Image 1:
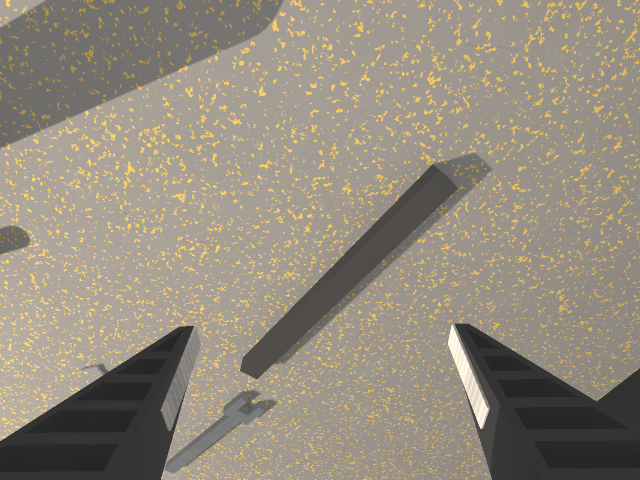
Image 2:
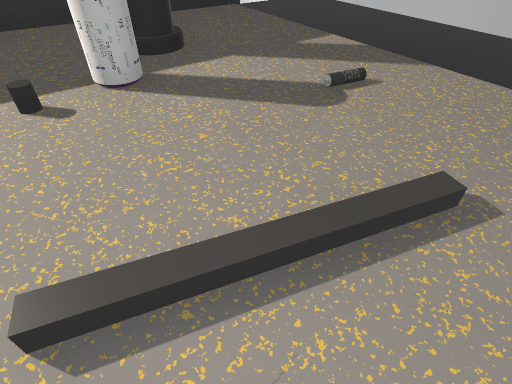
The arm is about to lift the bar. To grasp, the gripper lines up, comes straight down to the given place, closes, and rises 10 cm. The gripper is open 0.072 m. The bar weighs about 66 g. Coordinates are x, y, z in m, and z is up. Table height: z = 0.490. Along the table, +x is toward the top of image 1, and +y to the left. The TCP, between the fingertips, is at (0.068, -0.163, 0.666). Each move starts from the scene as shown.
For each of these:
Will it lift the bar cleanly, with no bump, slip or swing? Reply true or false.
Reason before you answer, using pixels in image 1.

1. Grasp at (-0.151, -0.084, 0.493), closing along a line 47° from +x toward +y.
Open fingertips: (209, 352) and (268, 387)
Their height above the table: 0.003 m
Way in: clear.
Between the pads: nothing. They close 0.009 m to the side of it.
Answer: false

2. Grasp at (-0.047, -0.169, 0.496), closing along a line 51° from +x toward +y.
Open fingertips: (293, 263) and (360, 307)
Their height above the table: 0.006 m
Way in: clear.
The fingers overlap it by 0.010 m from their tips.
Width at the pads: 0.018 m
Once gripped, the pads press on it head-on.
Weight: about 66 g
Center of mass: (332, 287), 0.002 m horizontally from the middle of where it's gripped
The pads can hold that.
Answer: true

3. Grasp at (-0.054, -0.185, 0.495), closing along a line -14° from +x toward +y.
Open fingertips: (337, 324) and (360, 258)
Their height above the table: 0.005 m
Way in: a finger hits the bar at (357, 263).
Answer: false

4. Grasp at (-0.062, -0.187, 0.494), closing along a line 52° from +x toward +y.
Open fingertips: (316, 277) and (381, 318)
Their height above the table: 0.004 m
Way in: clear.
The fingers overlap it by 0.012 m from their tips.
Width at the pads: 0.018 m
Once gripped, the pads press on it head-on.
Weight: about 66 g
Center of mass: (332, 287), 0.002 m horizontally from the middle of where it's gripped
The pads can hold that.
Answer: true

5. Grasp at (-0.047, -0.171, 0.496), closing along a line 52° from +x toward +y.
Open fingertips: (295, 263) and (363, 306)
Their height above the table: 0.006 m
Way in: clear.
The fingers overlap it by 0.010 m from their tips.
Width at the pads: 0.018 m
Once gripped, the pads press on it head-on.
Weight: about 66 g
Center of mass: (332, 287), 0.001 m horizontally from the middle of where it's gripped
The pads can hold that.
Answer: true

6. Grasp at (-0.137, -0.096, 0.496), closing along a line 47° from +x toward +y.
Open fingertips: (218, 343) and (279, 379)
Their height above the table: 0.006 m
Way in: clear.
The fingers overlap it by 0.010 m from their tips.
Width at the pads: 0.019 m
Once gripped, the pads press on it head-on.
Weight: about 66 g
Center of mass: (332, 287), 0.119 m horizontally from the middle of where it's gripped
The pads can hold that.
Answer: true

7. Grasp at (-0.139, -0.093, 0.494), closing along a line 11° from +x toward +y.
Open fingertips: (236, 334) and (258, 386)
Their height above the table: 0.004 m
Way in: clear.
The fingers overlap it by 0.012 m from their tips.
They meet a corner or a slope.
That's too steep for friction to hold.
Answer: false

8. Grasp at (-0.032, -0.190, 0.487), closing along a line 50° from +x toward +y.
Open fingertips: (320, 241) and (385, 287)
Their height above the table: -0.003 m
Way in: a finger hits the table at (389, 287).
Answer: false
